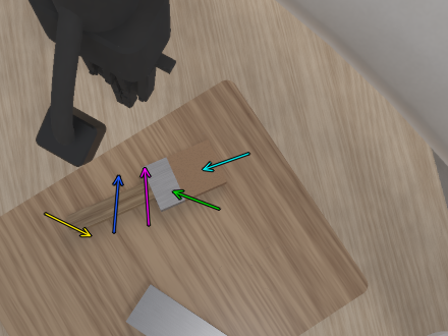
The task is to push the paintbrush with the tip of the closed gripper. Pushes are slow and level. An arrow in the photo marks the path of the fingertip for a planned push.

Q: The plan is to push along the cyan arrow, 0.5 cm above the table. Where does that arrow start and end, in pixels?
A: From (248, 153) to (203, 169)

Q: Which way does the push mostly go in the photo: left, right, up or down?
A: left

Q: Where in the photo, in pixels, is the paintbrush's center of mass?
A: (156, 187)

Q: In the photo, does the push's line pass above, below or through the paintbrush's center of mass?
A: Through it

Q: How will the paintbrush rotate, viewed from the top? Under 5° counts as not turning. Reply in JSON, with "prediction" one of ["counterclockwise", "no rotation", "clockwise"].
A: {"prediction": "no rotation"}
